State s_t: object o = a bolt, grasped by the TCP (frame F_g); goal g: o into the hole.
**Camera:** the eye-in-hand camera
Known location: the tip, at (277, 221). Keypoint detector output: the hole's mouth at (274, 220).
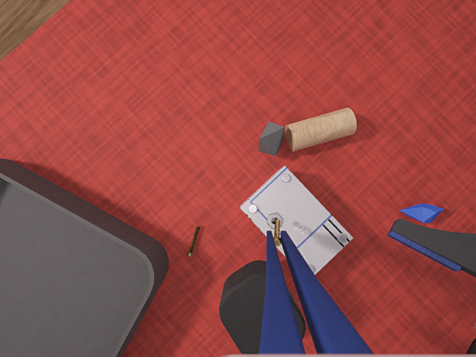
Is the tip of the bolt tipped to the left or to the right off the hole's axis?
right

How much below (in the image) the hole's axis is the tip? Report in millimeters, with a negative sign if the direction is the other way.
-1

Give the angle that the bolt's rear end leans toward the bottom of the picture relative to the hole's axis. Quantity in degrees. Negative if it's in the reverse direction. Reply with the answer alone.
22

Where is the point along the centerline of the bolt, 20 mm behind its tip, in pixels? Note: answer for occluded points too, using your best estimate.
(276, 241)

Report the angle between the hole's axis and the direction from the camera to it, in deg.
10°

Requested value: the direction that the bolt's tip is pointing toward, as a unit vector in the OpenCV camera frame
[0.17, -0.33, 0.93]

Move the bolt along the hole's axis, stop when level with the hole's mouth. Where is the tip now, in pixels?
(275, 219)

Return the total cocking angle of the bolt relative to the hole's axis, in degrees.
24°
